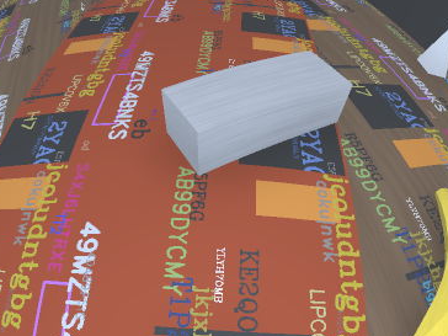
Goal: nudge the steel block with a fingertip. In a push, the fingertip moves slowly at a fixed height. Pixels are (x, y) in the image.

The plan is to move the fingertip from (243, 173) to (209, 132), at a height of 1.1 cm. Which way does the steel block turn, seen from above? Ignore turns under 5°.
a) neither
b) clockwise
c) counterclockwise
b
